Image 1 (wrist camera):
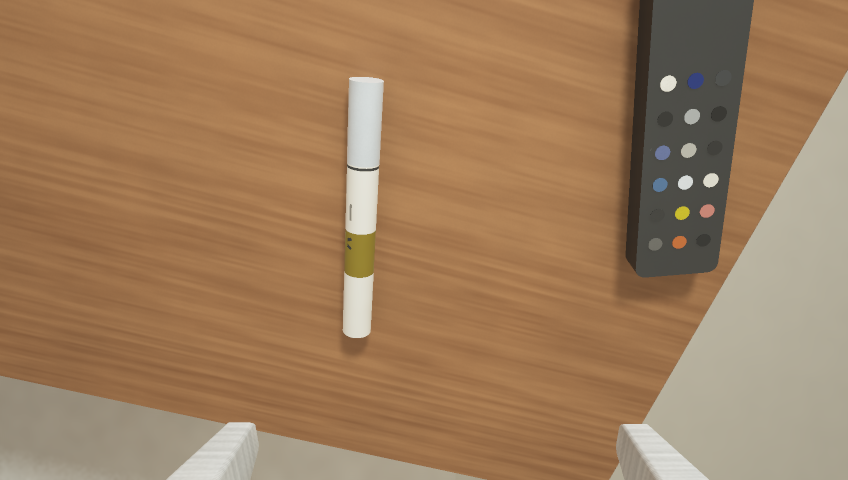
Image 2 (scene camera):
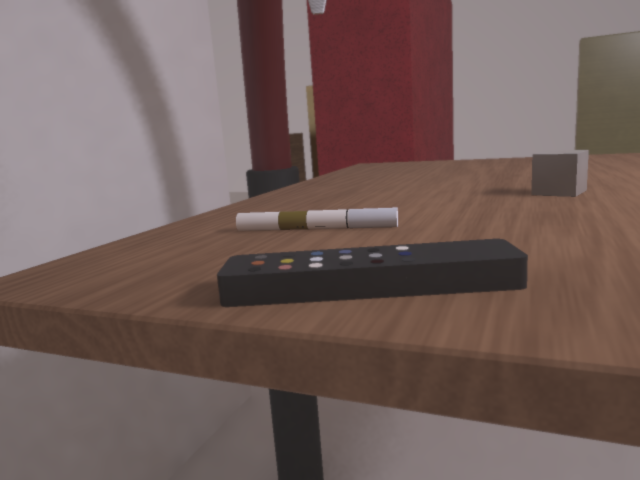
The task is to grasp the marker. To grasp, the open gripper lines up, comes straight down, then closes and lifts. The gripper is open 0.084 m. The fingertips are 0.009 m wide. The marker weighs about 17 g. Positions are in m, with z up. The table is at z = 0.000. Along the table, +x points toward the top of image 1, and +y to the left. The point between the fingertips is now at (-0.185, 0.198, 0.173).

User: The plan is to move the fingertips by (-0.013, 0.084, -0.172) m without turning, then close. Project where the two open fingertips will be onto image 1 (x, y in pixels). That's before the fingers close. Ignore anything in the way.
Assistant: (200, 211) and (356, 210)

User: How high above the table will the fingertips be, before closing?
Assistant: 0.001 m

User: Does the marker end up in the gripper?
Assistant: No.
